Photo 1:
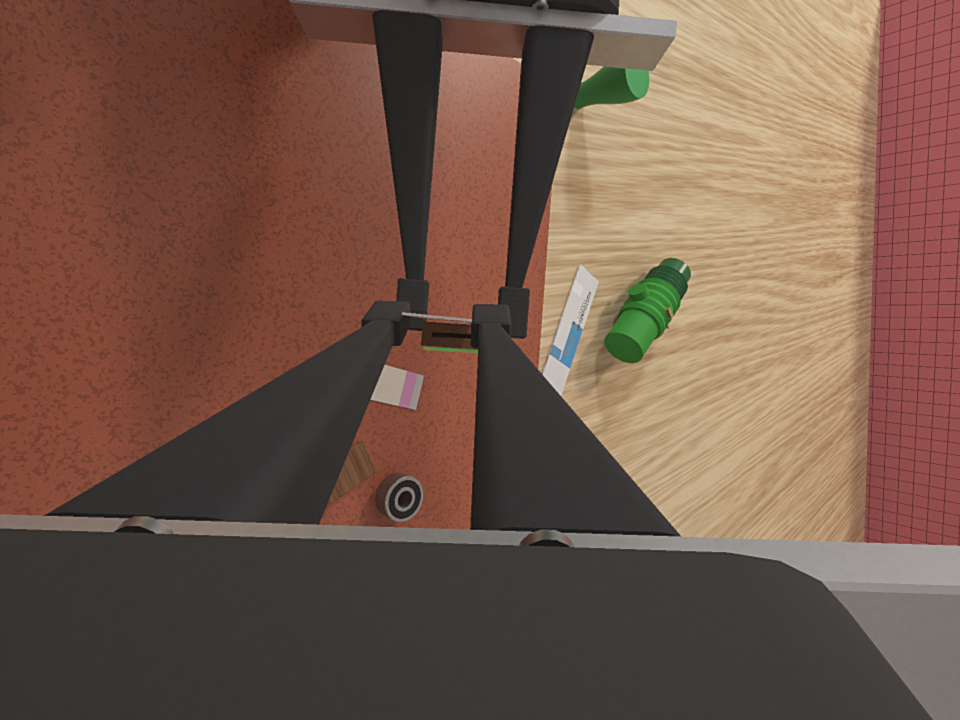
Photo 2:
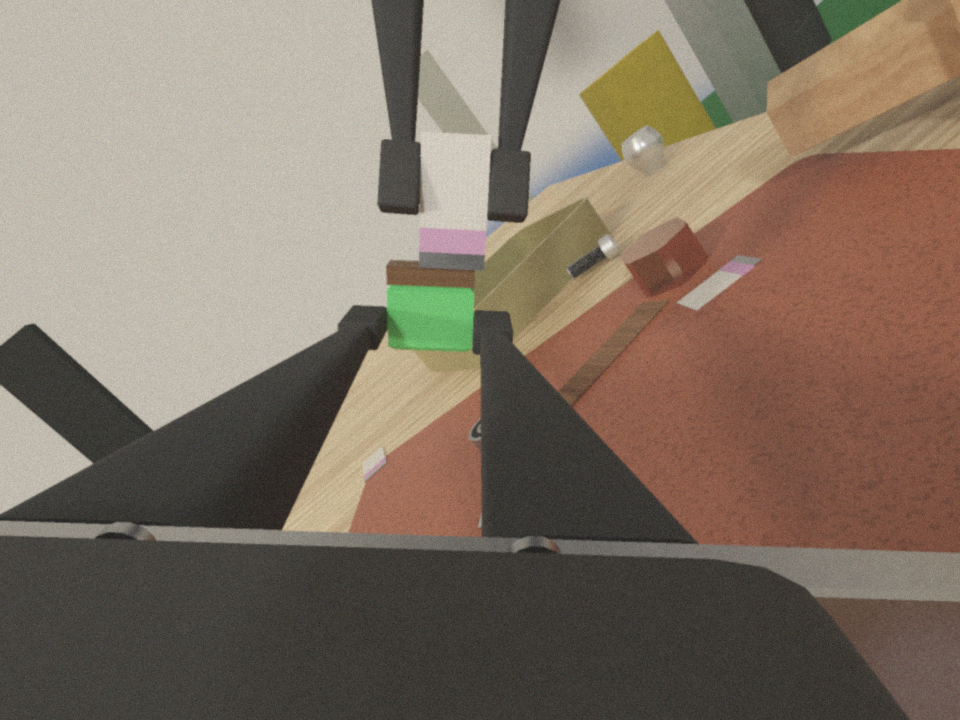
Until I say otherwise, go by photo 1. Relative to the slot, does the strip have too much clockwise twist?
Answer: Yes.
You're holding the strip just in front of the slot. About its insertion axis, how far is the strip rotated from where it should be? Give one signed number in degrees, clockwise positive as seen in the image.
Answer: +1.9°
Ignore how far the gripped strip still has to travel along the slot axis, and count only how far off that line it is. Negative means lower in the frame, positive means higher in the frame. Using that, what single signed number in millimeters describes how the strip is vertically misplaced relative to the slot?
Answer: +5.1 mm
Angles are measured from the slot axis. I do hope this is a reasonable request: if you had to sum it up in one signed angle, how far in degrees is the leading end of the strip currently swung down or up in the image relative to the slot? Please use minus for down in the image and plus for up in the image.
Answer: +5.9°
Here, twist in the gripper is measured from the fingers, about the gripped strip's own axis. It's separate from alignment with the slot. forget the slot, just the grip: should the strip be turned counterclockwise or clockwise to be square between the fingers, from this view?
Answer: counterclockwise
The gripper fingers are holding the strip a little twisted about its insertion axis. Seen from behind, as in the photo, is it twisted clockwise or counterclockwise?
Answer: Clockwise
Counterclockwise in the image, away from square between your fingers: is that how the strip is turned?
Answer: No
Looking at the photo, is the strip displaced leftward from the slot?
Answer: Yes
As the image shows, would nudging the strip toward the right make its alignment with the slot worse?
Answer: No
